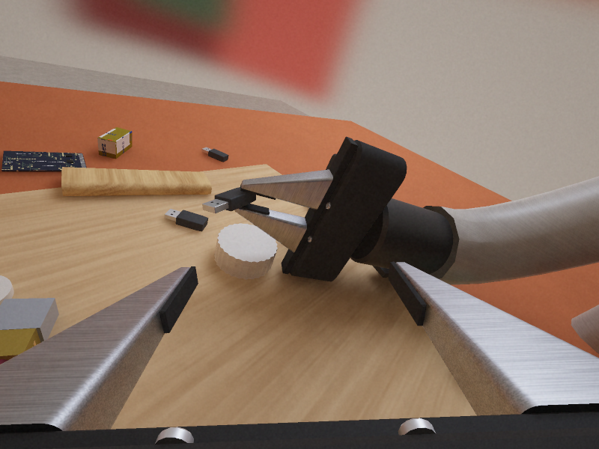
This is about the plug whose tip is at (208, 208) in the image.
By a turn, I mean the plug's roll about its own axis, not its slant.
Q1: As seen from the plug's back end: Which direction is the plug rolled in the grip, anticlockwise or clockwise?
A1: clockwise
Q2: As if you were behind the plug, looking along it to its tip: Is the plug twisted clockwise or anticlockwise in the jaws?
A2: clockwise
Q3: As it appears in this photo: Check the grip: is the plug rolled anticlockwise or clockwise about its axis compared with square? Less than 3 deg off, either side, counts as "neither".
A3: anticlockwise
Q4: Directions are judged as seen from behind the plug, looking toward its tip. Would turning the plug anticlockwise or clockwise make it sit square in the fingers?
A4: anticlockwise
